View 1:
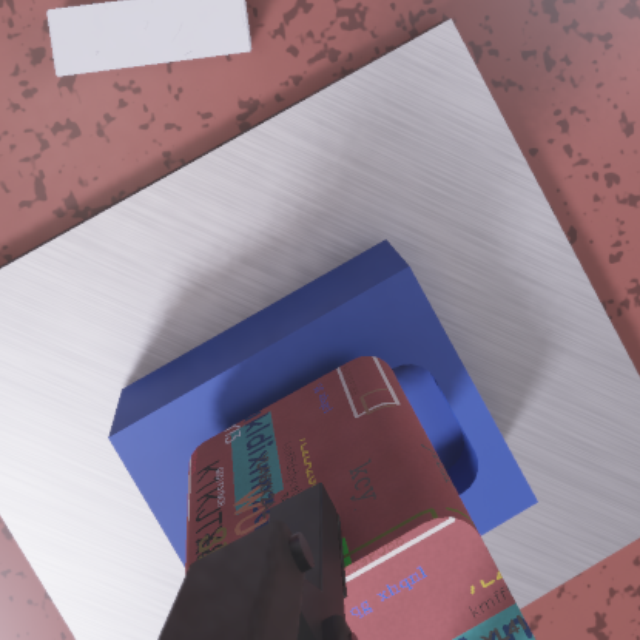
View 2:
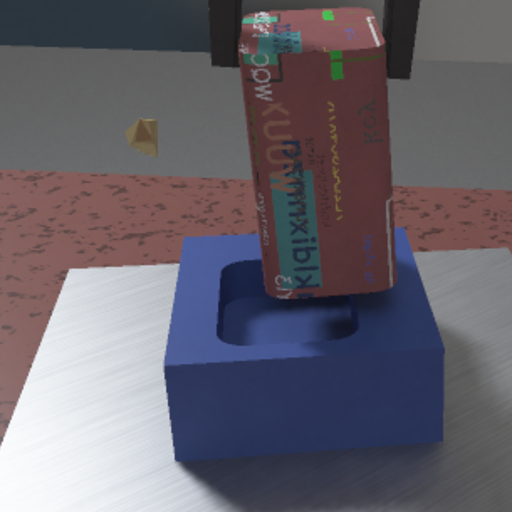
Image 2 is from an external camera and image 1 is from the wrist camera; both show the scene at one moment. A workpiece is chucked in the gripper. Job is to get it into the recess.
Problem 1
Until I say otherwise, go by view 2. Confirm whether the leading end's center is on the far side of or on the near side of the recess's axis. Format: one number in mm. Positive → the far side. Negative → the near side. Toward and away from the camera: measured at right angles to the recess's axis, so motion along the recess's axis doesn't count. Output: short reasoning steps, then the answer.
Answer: View 2: leading end at [328, 255], recess at [286, 297]
View 1: leading end at [313, 462], recess at [359, 471]
Let g be the gap along the axis, d the offset away from view 2's camera, and s the offset to the right in view 2
s ≈ 13.4 mm
In view 2 it looks 12.1 mm out along the axis: 0.9 g + 0.43 d - 0.01 s = 12.1
In view 1 it looks -10.4 mm across the axis (right is positive): -0.99 d - 0.16 s = -10.4
Solving: g = 9.6 mm, d = 8.3 mm
So: 8.3

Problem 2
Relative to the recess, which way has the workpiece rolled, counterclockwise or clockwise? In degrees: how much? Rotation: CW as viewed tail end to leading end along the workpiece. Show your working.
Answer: Across its leading end, its midline runs from [266, 260] to [390, 251]
Matched to the recess, that would run from [266, 261] to [390, 250]
So it's rolled about 1° clockwise
So: Clockwise, 1 degree

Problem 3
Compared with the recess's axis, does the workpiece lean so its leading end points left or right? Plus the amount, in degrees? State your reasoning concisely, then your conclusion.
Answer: Leading end at [328, 255]
50 mm back along its center line: [315, 96]
If it were straight, that would be at [322, 95]
The difference has a component of 6.6 px left
At about 3.49 px/mm, that's 6.6 / 3.49 = 1.9 mm
Its tail end leans asin(1.9 / 50) = 2° that way, so its leading end points right
So: Right, 2 degrees
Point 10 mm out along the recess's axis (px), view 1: [365, 491]
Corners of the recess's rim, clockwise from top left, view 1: [224, 465], [420, 352], [489, 477], [297, 590]
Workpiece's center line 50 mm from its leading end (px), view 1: [346, 597]
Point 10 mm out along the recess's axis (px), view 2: [284, 267]
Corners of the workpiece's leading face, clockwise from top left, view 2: [266, 226], [382, 217], [399, 290], [265, 301]
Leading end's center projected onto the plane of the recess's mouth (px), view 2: [329, 283]
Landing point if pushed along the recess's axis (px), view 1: [309, 444]

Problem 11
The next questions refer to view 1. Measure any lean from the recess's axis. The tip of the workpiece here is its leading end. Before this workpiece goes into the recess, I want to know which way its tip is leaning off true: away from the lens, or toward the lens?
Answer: Toward the lens

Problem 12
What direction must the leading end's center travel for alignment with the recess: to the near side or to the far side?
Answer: Far side

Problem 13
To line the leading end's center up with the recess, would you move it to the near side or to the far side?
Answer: Far side
